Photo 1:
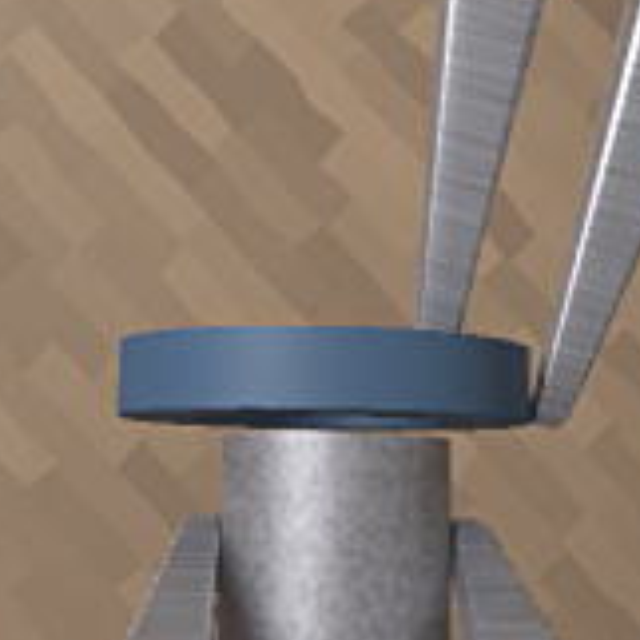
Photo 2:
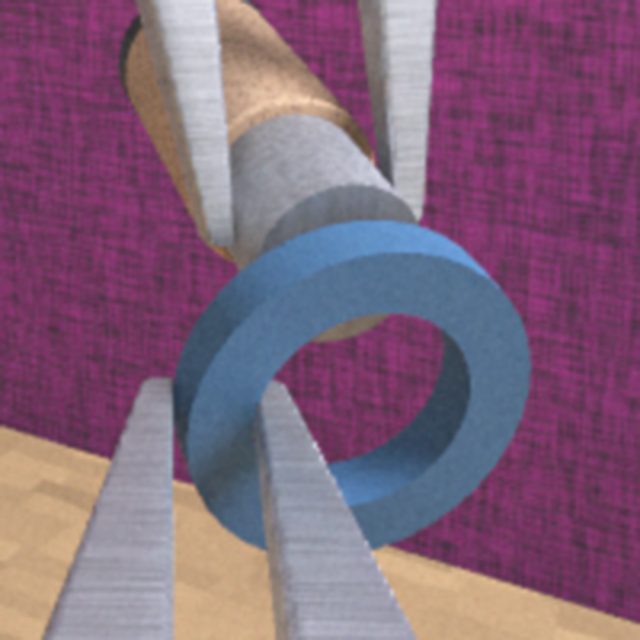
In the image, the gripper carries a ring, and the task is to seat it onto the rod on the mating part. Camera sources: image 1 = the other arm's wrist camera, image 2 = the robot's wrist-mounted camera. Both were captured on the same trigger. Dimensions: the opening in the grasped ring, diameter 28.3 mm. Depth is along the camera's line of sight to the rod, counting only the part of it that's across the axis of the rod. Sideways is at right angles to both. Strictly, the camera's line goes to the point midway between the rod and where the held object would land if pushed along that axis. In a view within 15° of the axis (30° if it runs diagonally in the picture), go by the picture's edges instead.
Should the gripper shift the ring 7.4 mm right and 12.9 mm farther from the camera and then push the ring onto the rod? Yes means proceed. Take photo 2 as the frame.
No. That move goes the wrong way. Shift the ring 7.4 mm right and 12.9 mm closer to the camera. Then slide it straight on.
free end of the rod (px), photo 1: (336, 437)
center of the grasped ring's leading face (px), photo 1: (322, 421)
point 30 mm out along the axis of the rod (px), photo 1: (341, 141)
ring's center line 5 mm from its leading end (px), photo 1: (323, 375)
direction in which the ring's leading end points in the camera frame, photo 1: [-0.02, 0.97, -0.25]
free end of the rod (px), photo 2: (339, 264)
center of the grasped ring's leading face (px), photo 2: (341, 373)
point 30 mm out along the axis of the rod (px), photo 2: (444, 414)
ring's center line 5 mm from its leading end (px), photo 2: (355, 397)
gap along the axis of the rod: 2.2 mm
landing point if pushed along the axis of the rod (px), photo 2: (335, 364)
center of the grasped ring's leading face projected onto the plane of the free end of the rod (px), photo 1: (322, 442)
